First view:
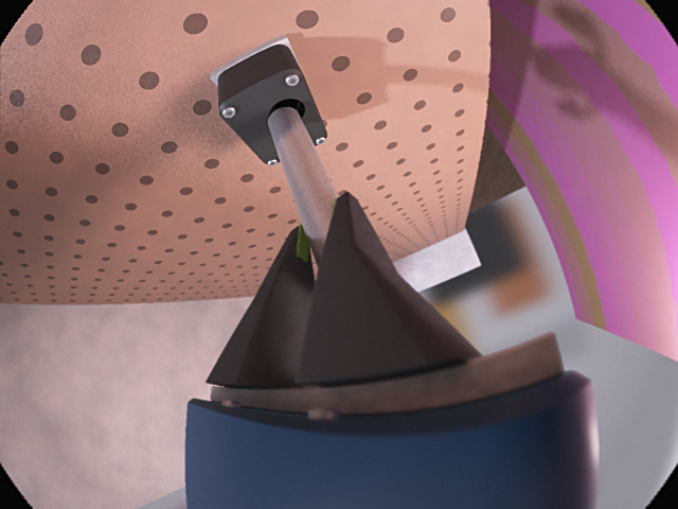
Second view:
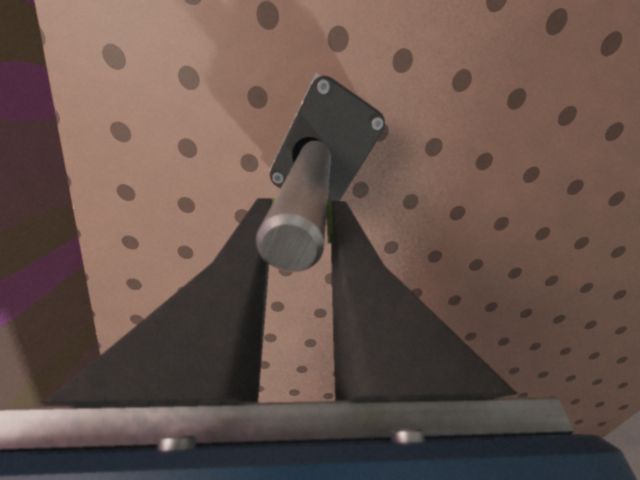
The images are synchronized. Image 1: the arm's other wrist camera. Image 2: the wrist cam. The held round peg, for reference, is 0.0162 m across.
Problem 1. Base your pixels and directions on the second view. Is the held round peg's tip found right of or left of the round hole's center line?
Right
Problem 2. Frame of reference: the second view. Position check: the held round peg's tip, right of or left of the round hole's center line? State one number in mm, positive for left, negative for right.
-3.4
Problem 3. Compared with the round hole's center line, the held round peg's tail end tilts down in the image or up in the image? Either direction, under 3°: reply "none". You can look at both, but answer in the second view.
Down
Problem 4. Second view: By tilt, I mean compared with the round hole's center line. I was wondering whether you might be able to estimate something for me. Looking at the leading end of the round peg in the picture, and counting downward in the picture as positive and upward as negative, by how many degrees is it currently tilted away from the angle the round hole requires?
-4°
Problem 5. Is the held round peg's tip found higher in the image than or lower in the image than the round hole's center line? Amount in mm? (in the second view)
Lower, 0.2 mm
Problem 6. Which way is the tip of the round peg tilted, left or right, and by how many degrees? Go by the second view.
Right, 6 degrees
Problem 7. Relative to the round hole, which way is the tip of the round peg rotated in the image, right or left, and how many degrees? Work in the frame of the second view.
Right, 6 degrees
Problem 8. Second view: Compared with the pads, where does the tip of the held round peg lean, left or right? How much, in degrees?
Right, 6°
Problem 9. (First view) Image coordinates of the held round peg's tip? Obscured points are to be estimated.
(283, 118)
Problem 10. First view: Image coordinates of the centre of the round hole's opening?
(287, 113)
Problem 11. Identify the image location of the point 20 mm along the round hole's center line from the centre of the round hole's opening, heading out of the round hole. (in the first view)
(296, 139)
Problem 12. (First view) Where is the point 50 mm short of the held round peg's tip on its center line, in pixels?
(312, 189)
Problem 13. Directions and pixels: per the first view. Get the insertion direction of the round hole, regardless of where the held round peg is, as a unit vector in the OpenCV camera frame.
[-0.33, -0.92, 0.23]
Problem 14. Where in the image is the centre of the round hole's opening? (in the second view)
(309, 155)
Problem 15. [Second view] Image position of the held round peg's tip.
(315, 156)
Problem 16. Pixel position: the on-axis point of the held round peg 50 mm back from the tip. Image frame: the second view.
(306, 187)
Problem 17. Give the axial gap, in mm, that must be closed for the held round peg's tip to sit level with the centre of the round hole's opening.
0.9 mm
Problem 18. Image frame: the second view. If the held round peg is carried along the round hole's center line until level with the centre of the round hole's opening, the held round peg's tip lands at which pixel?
(315, 156)
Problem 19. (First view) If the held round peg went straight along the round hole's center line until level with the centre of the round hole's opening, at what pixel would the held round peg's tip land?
(282, 117)
